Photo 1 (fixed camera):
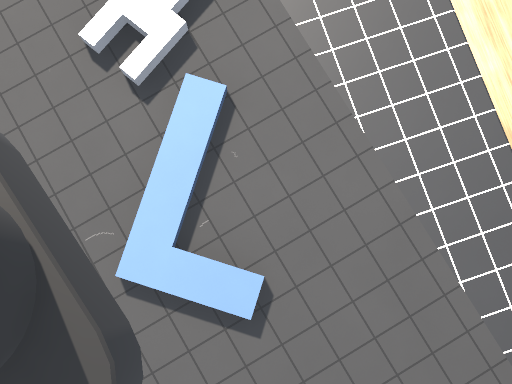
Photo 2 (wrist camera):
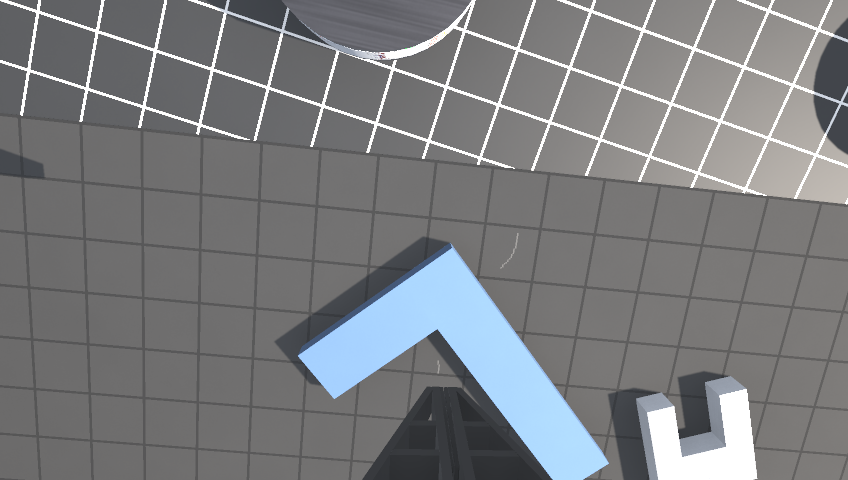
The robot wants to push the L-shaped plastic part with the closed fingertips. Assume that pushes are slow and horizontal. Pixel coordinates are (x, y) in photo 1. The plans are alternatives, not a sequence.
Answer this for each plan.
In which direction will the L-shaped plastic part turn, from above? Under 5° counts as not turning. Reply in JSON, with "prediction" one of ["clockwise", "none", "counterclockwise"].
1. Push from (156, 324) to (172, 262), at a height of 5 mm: {"prediction": "none"}
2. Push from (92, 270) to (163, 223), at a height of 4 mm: {"prediction": "counterclockwise"}
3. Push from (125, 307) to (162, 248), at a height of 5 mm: {"prediction": "none"}
